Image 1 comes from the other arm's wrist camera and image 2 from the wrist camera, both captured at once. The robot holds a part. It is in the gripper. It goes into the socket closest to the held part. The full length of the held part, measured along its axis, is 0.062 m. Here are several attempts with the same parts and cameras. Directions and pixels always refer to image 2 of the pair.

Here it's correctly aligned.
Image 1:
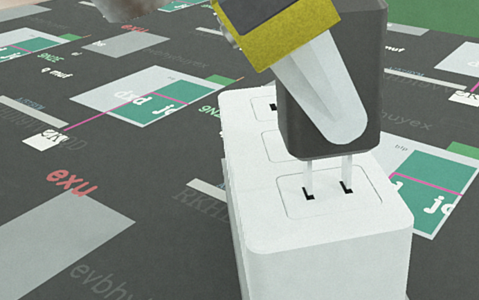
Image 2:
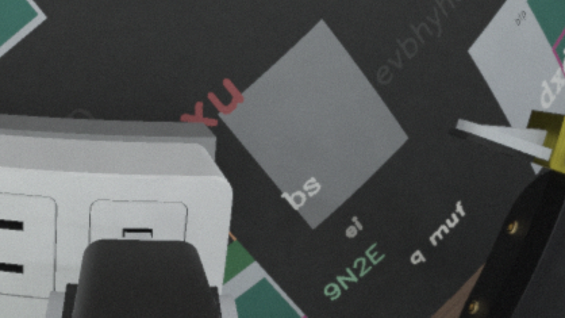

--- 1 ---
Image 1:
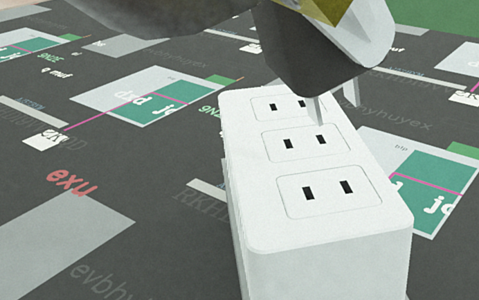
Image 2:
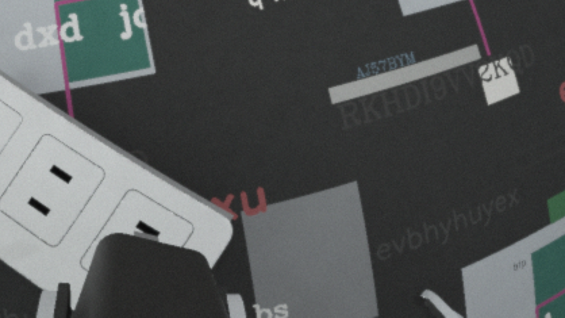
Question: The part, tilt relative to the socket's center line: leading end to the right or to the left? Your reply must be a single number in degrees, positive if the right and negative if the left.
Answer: -5

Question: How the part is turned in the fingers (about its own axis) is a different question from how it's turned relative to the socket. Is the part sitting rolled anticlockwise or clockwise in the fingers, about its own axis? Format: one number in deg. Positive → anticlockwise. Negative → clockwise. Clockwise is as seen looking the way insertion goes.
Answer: -14

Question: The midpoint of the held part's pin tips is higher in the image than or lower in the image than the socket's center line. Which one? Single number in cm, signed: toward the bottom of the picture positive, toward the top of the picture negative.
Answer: -0.1

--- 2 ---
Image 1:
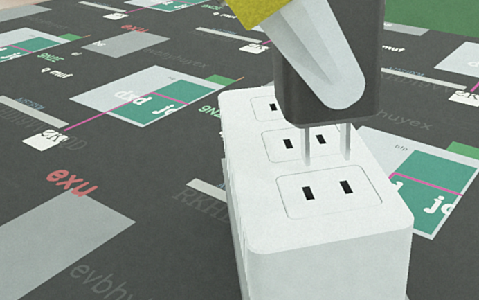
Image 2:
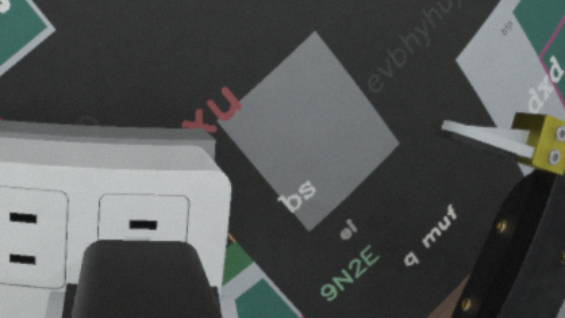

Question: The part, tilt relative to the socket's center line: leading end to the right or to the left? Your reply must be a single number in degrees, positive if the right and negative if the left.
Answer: 0

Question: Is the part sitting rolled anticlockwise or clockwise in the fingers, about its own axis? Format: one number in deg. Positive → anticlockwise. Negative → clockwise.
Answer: 0
